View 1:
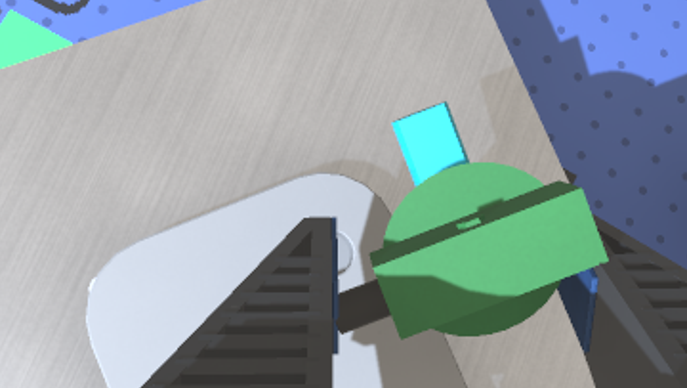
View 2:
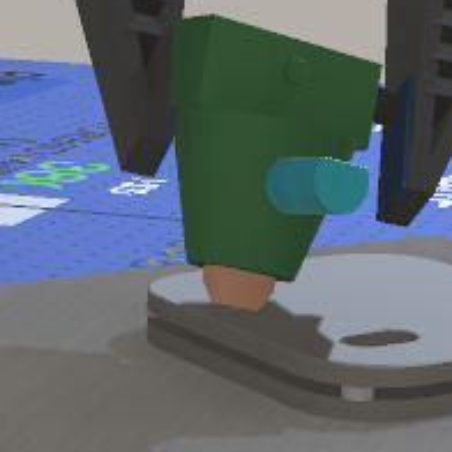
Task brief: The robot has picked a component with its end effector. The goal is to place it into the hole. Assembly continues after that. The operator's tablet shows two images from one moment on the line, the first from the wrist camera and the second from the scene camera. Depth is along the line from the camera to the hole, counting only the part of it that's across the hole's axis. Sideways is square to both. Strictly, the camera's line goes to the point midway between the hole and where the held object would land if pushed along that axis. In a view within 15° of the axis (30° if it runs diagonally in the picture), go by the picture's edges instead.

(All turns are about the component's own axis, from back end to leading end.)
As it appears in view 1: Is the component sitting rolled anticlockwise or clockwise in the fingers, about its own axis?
Anticlockwise
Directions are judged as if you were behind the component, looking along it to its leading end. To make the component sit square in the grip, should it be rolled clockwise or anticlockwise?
Clockwise
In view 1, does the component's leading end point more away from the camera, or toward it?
Away
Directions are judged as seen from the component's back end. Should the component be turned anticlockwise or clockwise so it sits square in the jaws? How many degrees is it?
Clockwise, 21°
